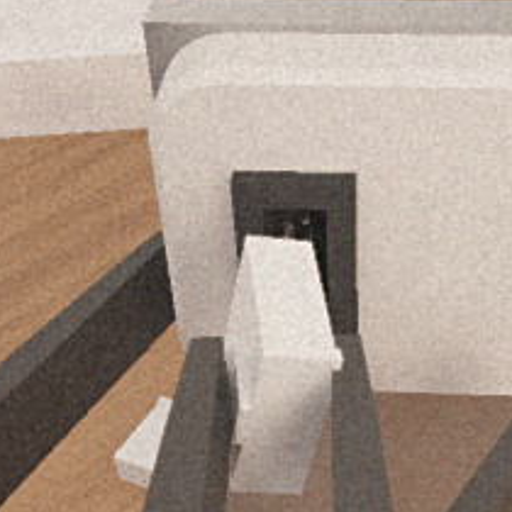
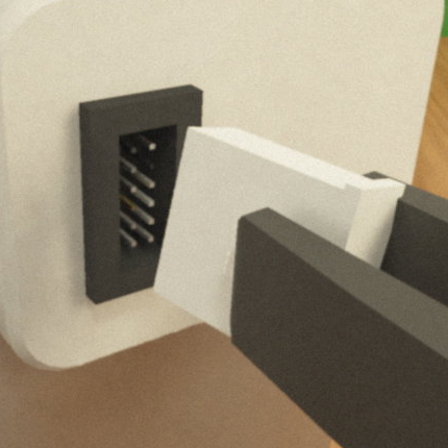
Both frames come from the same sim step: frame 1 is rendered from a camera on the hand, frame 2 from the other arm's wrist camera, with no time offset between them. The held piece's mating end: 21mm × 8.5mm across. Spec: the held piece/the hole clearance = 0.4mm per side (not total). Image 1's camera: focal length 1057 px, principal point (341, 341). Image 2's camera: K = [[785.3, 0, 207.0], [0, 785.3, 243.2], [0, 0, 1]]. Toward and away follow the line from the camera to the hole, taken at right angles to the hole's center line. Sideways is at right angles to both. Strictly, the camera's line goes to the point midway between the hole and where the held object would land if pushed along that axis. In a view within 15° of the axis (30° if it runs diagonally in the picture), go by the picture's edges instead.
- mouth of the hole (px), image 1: (297, 269)
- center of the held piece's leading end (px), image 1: (263, 301)
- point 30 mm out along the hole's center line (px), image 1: (274, 411)
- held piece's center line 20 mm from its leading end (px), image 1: (279, 404)
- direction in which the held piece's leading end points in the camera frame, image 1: [-0.15, -0.65, 0.74]
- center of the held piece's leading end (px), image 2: (192, 208)
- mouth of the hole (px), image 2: (148, 200)
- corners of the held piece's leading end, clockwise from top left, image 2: (186, 126), (232, 127), (196, 280), (151, 290)
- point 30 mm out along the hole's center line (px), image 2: (278, 300)
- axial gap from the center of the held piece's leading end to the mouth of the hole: 15.4 mm
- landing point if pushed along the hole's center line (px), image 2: (131, 164)
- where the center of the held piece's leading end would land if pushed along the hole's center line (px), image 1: (276, 235)
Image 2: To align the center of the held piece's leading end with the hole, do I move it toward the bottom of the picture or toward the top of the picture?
down
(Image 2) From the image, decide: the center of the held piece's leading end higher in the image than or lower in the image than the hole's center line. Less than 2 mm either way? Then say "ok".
higher
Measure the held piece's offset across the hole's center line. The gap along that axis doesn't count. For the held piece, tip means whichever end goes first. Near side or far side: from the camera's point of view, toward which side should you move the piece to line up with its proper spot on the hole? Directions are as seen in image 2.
Far side
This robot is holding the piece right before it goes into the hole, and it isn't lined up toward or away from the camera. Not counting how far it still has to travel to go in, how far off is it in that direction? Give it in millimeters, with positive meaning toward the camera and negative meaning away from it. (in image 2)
+6.3 mm
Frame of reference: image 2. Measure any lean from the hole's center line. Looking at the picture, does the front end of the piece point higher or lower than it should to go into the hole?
lower
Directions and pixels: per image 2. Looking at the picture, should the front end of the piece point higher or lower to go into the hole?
higher
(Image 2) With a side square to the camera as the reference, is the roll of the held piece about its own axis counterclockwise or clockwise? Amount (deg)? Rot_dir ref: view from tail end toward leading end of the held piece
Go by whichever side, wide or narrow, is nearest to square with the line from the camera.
counterclockwise, 21°
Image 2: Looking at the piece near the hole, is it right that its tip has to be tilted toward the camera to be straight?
No
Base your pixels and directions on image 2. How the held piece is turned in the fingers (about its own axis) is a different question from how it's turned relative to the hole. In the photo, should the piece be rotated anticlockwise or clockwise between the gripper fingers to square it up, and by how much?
It should be rotated 14° anticlockwise between the fingers.
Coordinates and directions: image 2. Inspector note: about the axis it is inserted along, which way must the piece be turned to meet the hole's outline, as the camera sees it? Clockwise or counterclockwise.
counterclockwise
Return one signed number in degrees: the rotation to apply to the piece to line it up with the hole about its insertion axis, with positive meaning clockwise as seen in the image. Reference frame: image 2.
-14
